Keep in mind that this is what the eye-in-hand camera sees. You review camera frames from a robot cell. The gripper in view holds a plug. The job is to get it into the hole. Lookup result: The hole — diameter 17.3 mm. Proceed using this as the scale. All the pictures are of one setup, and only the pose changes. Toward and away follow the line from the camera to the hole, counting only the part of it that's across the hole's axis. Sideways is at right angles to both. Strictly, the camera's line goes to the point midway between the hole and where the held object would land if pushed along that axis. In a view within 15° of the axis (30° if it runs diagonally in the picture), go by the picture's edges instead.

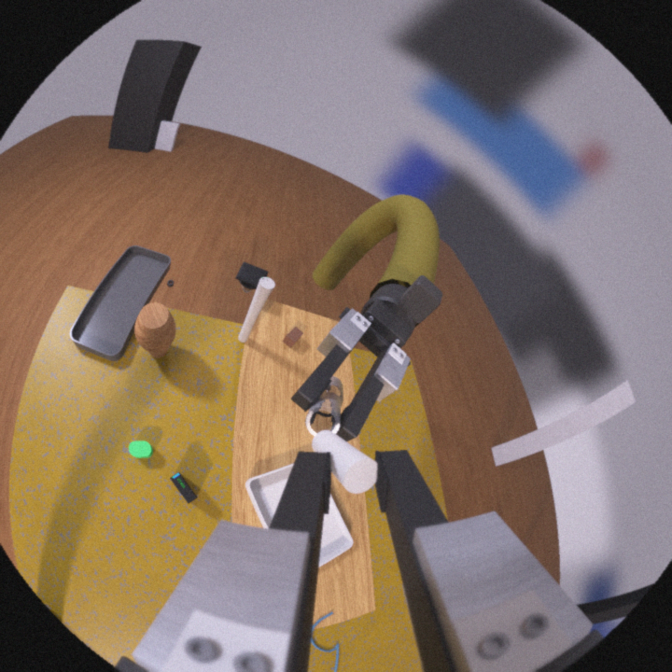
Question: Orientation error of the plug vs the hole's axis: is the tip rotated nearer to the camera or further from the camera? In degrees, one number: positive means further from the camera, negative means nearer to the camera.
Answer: +6

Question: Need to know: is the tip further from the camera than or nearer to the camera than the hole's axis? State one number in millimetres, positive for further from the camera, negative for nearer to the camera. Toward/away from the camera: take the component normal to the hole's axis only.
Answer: +3.9

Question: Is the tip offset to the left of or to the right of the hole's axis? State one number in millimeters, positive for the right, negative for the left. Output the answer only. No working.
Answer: +3.6

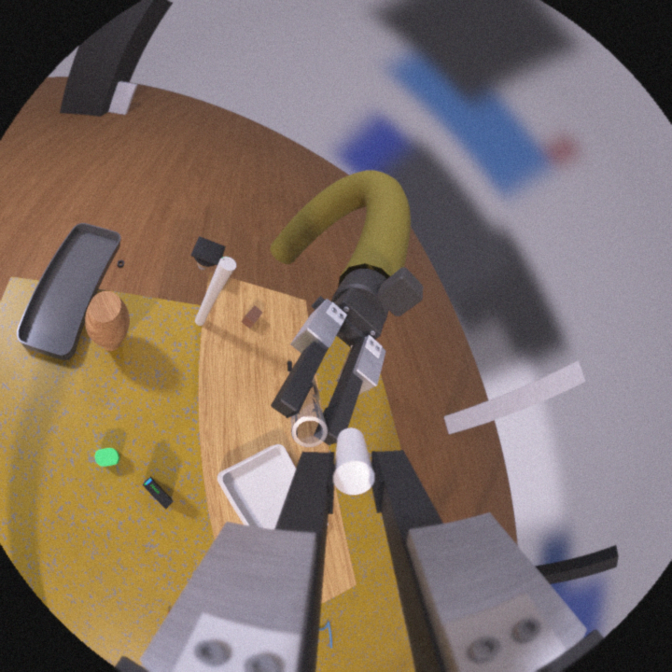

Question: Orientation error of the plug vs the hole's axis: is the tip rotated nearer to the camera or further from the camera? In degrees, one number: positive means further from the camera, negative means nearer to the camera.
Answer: +10

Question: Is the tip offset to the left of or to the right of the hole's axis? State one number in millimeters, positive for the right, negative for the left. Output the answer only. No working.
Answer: +22.2

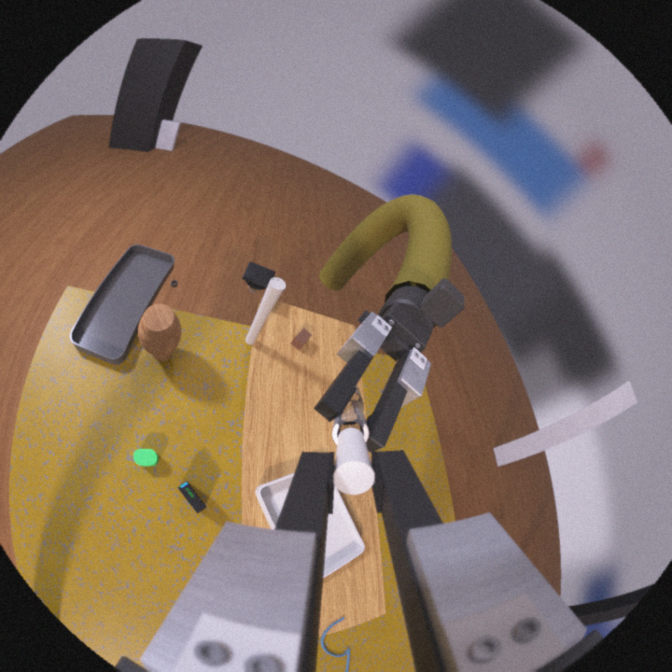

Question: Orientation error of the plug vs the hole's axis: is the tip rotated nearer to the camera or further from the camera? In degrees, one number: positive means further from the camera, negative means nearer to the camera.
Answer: 0

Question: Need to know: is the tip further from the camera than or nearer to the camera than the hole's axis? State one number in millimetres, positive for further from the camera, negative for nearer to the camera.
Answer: 0.0

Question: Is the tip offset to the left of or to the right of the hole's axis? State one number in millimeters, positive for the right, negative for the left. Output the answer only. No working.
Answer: -0.1

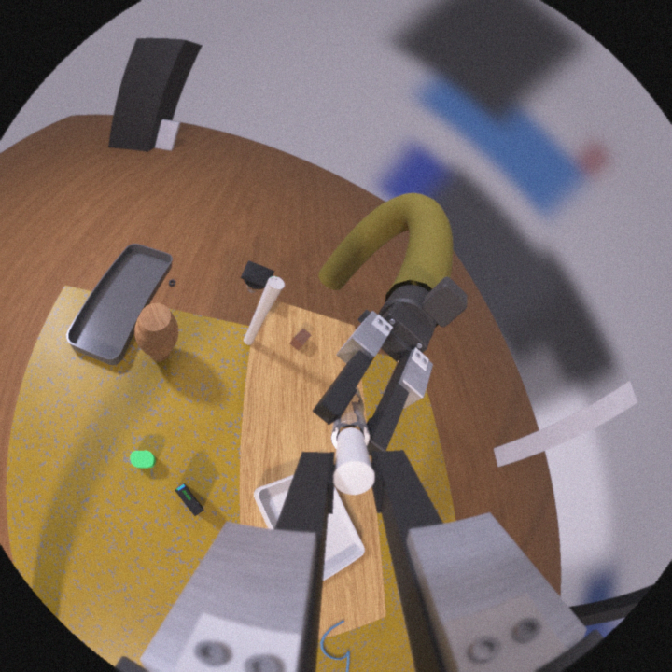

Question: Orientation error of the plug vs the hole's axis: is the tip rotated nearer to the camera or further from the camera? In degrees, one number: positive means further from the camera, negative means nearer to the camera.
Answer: 0

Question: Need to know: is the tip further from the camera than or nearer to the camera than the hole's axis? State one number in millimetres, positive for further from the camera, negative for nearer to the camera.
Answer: +0.1

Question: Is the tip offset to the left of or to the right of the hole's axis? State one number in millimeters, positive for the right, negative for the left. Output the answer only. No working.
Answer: 0.0

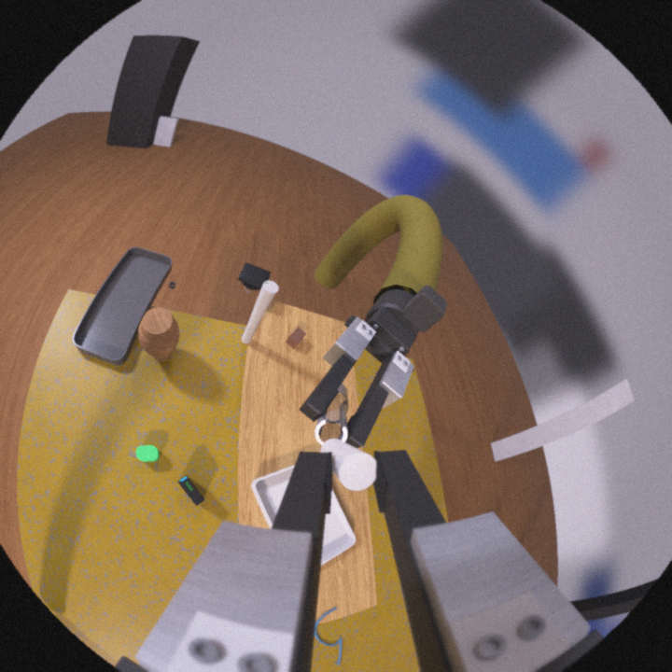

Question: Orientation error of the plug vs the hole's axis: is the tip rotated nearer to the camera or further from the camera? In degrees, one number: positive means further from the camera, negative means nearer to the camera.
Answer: +16

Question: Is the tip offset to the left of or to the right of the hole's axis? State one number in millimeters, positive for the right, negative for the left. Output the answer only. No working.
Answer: +2.6

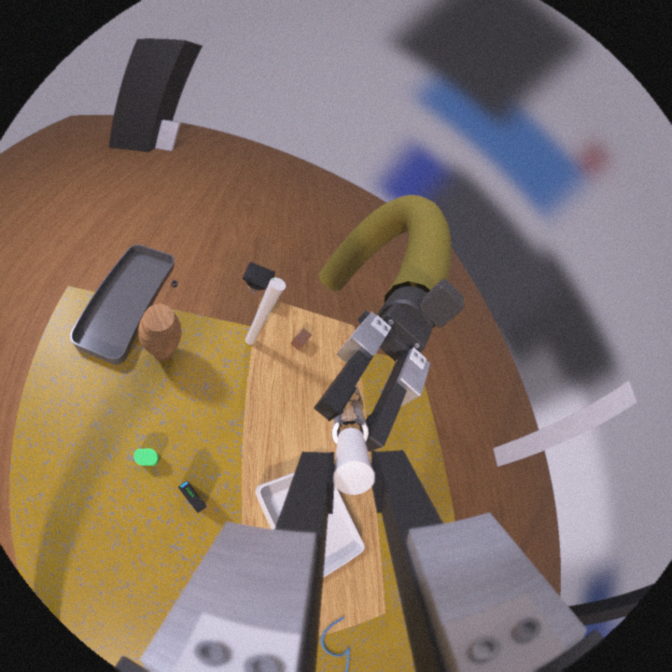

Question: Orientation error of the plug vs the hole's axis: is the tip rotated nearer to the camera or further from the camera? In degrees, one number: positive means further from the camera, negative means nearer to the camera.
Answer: 0

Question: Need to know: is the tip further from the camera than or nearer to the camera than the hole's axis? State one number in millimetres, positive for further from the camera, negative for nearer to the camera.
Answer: 0.0

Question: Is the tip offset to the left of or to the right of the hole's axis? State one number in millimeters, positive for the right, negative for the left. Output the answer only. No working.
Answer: 0.0

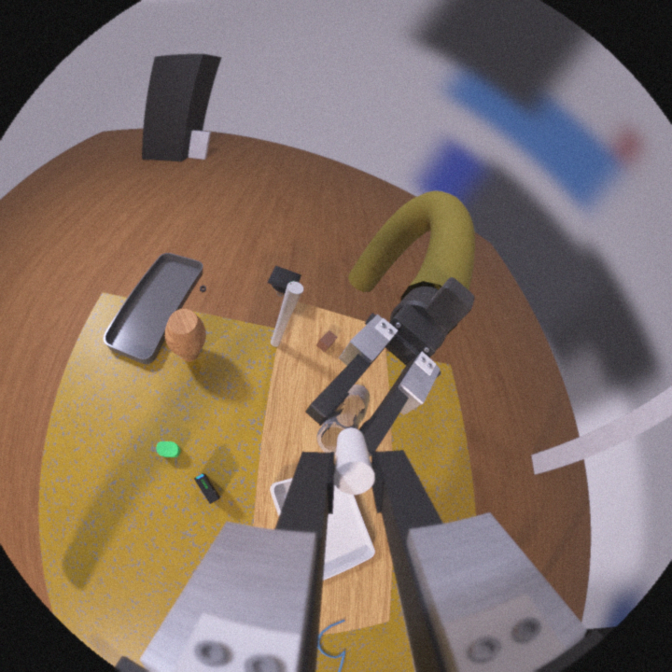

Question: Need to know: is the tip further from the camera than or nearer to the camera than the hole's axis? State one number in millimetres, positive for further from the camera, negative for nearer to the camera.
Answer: -6.9

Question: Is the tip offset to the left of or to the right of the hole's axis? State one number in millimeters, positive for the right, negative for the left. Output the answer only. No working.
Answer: +9.0

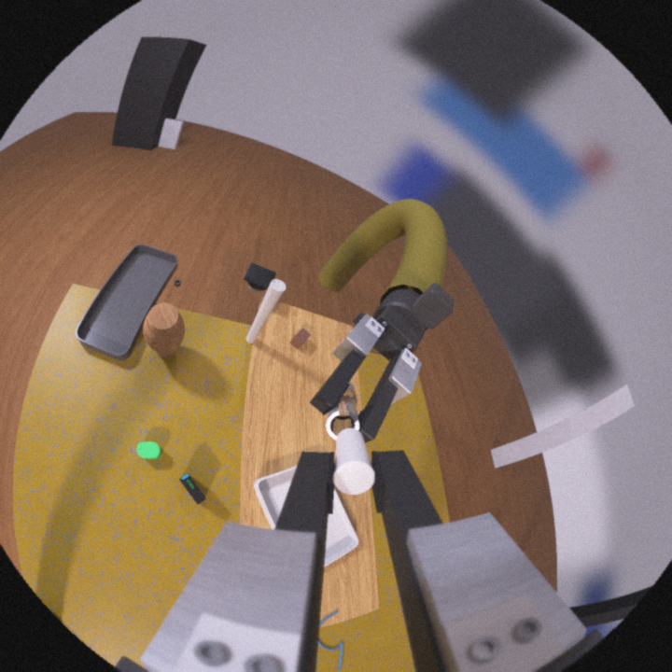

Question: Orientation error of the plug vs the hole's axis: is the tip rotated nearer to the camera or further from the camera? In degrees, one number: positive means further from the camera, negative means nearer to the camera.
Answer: 0

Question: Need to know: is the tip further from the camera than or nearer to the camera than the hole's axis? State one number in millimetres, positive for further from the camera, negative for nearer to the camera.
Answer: +0.3

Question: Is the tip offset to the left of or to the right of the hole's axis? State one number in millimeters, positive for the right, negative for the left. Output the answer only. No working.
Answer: +4.2
